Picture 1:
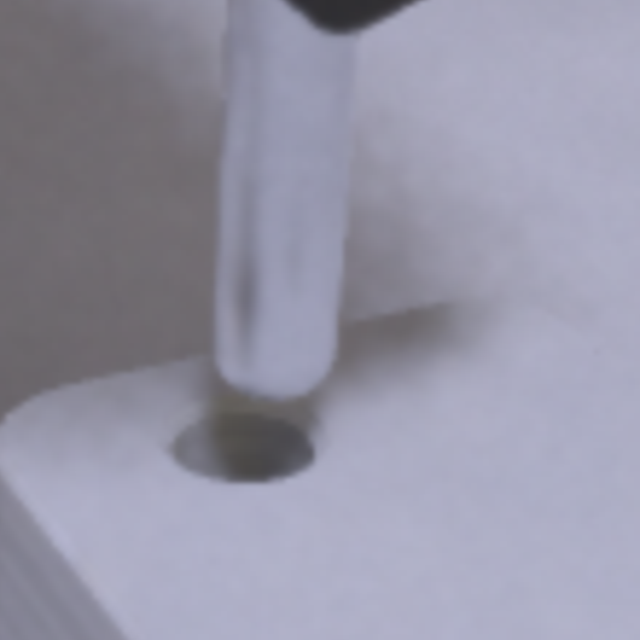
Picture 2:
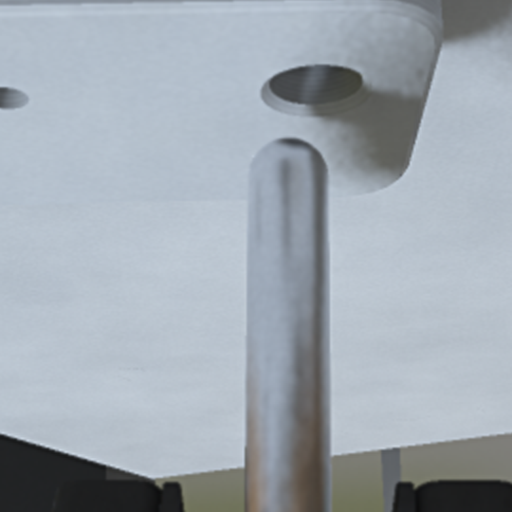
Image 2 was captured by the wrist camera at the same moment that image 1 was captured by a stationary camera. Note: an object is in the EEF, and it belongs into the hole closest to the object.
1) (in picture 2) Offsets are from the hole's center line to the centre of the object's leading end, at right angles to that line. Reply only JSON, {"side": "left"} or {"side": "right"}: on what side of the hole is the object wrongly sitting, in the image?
{"side": "left"}
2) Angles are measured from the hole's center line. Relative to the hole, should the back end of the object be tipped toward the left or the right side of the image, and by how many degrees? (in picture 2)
Toward the right side, 2.1 degrees
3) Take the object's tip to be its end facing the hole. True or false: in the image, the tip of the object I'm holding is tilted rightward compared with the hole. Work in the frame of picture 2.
True
